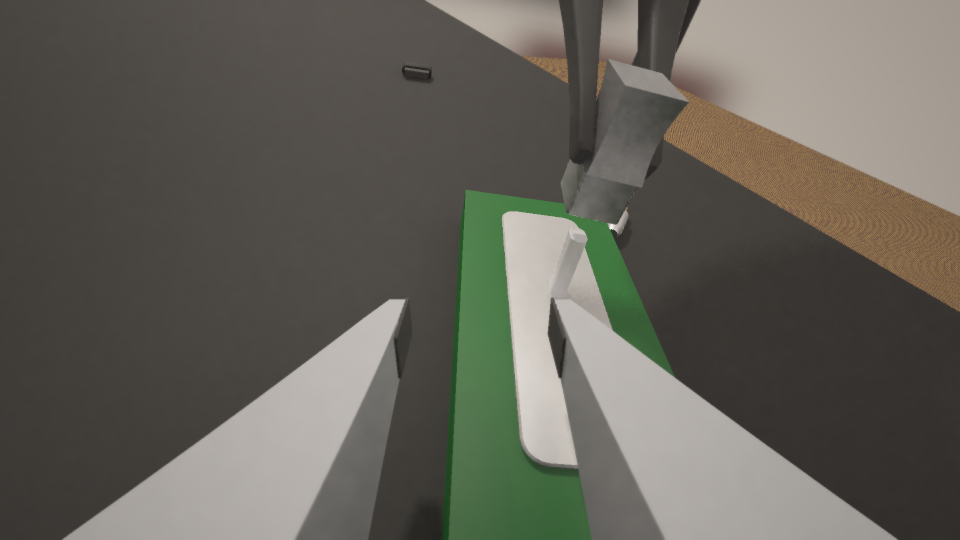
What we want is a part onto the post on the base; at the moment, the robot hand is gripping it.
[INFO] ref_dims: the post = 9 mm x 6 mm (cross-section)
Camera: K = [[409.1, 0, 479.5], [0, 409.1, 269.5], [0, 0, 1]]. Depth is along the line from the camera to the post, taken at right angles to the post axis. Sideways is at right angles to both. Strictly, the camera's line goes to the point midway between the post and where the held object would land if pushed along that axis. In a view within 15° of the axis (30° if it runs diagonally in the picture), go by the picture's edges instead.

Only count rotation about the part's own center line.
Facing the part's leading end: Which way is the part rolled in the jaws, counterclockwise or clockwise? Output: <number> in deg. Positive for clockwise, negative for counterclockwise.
0
